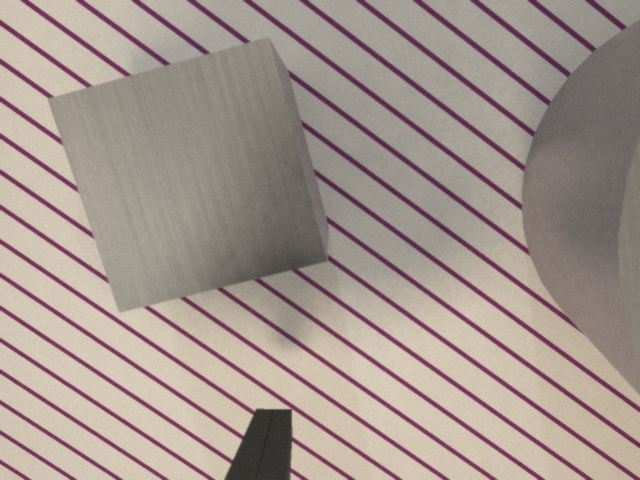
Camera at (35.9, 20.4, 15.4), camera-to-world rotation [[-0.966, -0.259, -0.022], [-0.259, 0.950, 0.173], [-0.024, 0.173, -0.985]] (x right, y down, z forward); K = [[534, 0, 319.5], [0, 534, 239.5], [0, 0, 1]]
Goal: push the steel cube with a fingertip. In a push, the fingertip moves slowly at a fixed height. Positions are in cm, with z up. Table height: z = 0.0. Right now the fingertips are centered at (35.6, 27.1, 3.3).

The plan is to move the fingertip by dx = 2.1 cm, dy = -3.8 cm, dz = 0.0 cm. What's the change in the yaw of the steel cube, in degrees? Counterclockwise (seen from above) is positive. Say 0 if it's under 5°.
0
